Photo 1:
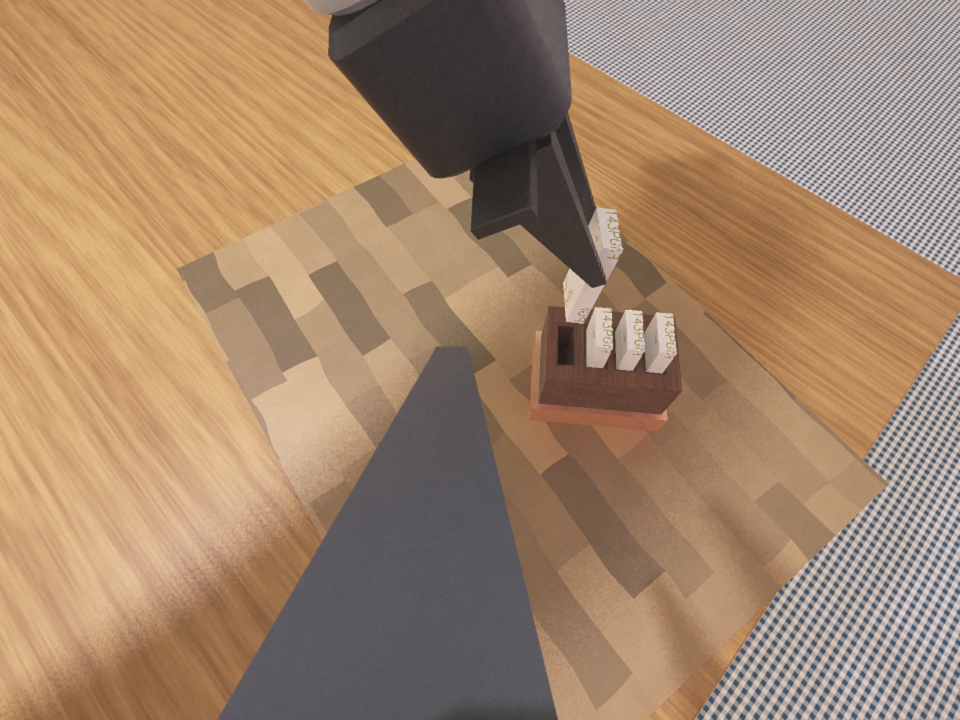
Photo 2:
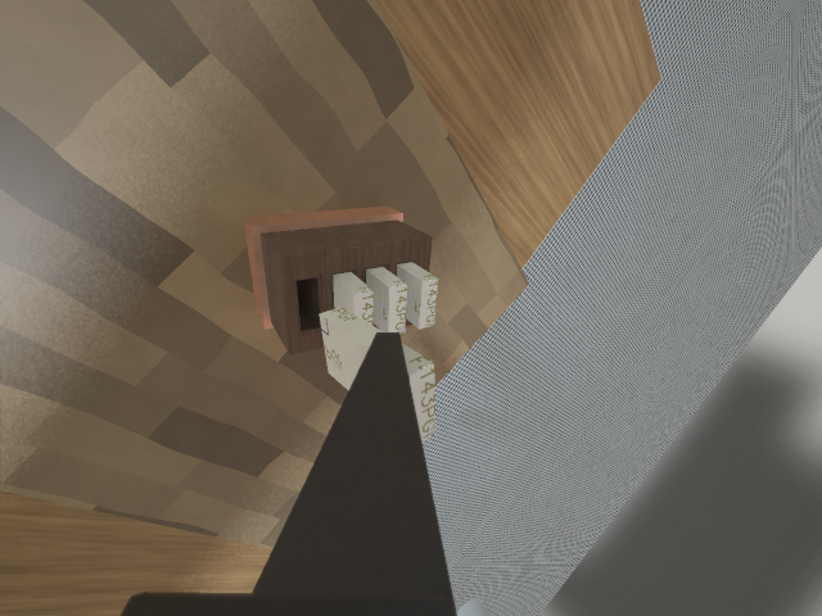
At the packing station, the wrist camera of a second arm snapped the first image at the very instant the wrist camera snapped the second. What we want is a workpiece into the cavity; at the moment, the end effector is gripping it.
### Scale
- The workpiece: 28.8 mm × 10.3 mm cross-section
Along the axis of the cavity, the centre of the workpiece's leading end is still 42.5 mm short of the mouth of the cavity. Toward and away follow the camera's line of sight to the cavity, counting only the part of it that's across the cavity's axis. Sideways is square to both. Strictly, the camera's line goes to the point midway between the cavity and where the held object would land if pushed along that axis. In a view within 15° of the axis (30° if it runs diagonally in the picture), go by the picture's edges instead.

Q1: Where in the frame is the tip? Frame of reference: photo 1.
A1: (572, 303)

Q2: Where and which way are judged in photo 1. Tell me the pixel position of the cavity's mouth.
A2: (566, 343)

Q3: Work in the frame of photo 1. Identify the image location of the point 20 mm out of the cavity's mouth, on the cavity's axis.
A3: (571, 328)

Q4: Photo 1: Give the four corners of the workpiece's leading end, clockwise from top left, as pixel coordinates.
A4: (563, 283), (579, 285), (583, 323), (565, 321)

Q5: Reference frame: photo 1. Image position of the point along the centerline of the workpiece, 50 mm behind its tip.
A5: (602, 242)

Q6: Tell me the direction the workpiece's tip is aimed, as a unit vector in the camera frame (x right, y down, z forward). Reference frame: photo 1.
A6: [-0.15, 0.53, 0.84]

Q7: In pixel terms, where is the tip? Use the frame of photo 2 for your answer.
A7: (334, 340)

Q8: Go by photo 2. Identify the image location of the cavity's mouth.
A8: (310, 306)

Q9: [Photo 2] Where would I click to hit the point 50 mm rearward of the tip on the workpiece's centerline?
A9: (404, 392)

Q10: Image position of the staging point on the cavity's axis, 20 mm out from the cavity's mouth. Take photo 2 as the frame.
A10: (323, 323)

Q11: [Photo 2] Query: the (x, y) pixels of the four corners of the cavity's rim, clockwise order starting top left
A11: (297, 282), (319, 278), (321, 328), (301, 333)

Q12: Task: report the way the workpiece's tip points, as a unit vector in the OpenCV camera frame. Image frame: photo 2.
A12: [-0.62, -0.30, 0.73]

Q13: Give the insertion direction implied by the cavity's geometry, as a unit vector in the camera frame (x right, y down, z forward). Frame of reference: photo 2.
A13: [-0.51, -0.41, 0.76]

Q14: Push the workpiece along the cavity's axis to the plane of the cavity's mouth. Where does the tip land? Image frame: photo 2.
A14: (304, 301)

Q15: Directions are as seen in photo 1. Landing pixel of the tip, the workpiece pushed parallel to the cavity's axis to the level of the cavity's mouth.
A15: (561, 338)

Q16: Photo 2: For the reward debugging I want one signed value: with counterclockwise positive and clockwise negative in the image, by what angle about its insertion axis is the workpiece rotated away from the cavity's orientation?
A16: 3°

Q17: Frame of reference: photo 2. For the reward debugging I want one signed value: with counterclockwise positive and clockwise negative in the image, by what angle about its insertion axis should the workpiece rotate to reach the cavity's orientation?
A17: -3°

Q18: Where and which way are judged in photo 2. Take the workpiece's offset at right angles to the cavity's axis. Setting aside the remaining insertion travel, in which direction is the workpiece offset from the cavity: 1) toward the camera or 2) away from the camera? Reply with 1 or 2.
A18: 1

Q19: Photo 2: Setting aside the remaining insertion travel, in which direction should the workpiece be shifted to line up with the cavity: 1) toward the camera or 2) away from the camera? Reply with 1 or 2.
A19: 2

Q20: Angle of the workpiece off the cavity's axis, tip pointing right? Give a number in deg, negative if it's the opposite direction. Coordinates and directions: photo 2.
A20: -9
